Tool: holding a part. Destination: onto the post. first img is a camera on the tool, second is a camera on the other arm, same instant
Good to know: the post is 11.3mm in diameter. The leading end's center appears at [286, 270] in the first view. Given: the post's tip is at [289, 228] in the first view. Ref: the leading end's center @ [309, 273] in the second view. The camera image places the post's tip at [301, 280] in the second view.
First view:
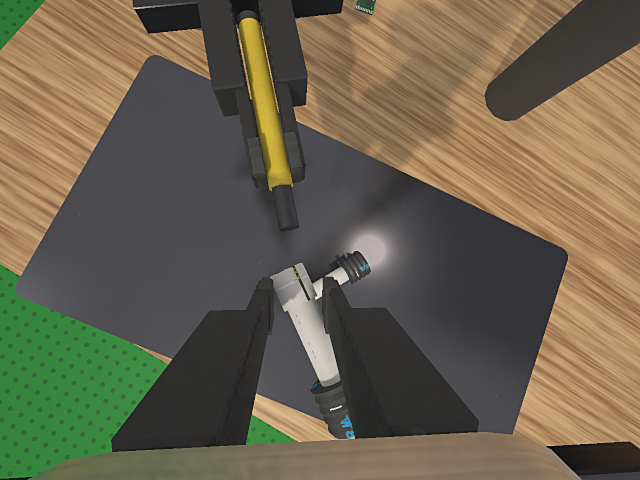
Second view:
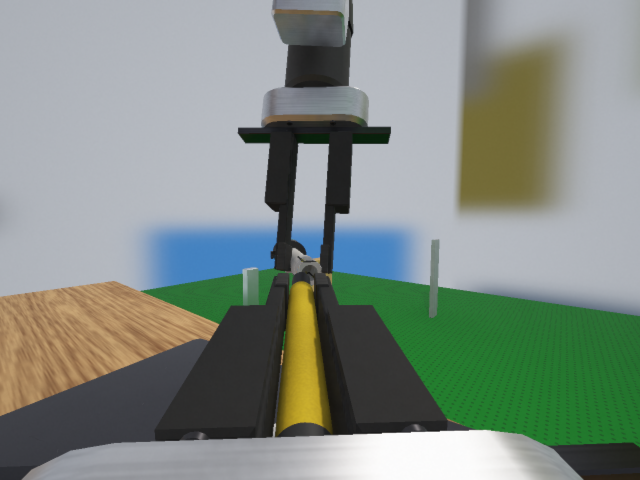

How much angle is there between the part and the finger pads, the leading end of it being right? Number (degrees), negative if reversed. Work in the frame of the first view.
-25.0

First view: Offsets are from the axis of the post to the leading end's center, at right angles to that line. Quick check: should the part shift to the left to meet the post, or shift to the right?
It should shift to the right.

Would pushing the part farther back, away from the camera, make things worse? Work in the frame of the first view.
Yes

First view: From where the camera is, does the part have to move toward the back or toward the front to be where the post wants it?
front

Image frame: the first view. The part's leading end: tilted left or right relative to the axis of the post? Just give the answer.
Left

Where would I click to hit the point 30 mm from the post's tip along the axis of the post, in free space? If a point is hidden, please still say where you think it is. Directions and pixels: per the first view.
[300, 282]

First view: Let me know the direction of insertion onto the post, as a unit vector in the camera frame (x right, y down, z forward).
[-0.21, -0.97, 0.15]

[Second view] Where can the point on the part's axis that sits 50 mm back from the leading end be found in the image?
[294, 258]

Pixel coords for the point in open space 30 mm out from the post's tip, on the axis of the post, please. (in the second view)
[300, 268]

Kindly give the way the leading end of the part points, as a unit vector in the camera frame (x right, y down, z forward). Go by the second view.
[0.30, 0.15, -0.94]

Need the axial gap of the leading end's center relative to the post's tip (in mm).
21.9 mm

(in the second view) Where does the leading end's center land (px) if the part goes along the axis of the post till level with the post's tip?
[310, 282]

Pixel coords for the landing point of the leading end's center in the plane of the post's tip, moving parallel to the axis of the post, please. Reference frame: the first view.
[278, 231]

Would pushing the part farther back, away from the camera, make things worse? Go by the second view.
Yes

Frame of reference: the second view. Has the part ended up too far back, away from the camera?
Yes

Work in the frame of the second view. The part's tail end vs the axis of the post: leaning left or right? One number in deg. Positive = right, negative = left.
-13.6

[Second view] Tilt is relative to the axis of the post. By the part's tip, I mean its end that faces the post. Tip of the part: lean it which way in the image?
Left
